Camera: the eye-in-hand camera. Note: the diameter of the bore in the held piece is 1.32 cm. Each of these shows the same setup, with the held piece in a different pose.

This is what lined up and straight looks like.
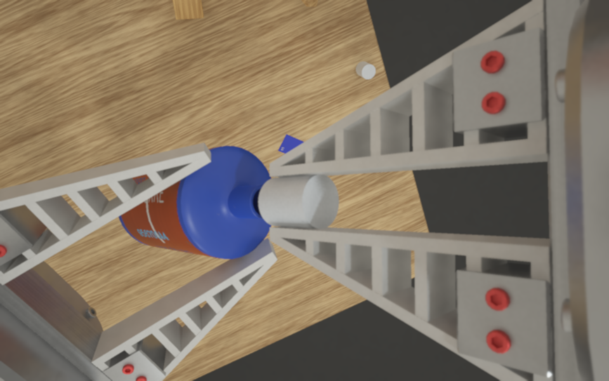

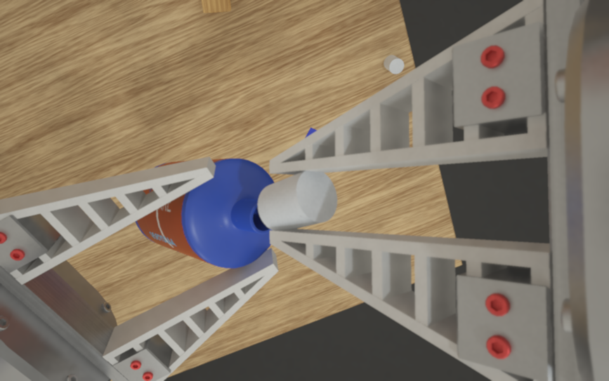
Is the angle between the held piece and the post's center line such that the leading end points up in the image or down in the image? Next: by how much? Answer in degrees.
down, 14°
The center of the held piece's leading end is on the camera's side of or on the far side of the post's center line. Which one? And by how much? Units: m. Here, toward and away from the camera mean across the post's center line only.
camera's side, 0.0017 m
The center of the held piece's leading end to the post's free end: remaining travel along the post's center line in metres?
0.0094 m
